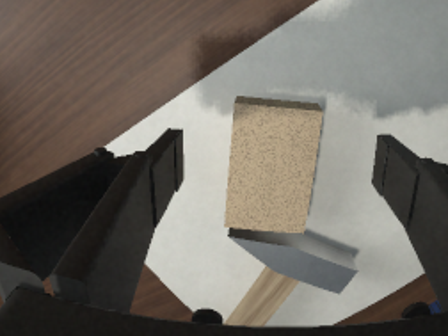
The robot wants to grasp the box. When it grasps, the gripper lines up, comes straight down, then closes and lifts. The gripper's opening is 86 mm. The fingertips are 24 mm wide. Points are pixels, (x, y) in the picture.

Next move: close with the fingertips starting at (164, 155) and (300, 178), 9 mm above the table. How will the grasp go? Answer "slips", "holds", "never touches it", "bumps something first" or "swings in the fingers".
bumps something first
